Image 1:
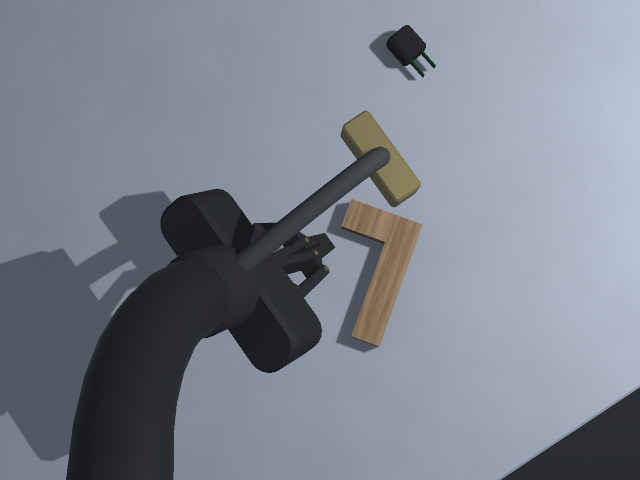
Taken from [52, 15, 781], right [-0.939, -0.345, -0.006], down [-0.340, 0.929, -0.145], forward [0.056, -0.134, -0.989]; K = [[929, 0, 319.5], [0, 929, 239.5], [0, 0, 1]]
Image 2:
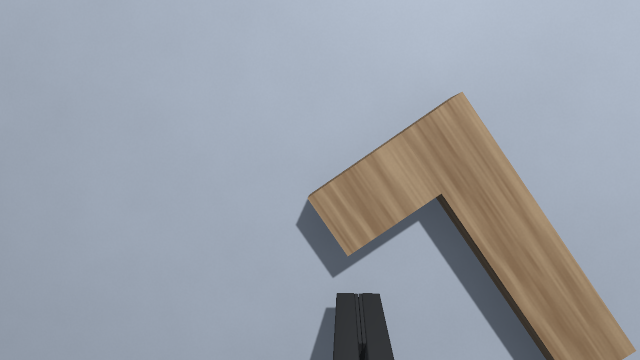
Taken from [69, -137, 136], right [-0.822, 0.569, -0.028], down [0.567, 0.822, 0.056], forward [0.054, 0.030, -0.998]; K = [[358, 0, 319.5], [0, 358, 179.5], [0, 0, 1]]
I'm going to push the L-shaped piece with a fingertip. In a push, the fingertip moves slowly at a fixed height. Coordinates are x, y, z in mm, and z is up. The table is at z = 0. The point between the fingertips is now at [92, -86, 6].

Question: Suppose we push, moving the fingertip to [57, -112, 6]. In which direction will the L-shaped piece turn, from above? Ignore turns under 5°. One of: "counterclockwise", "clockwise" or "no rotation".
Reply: clockwise
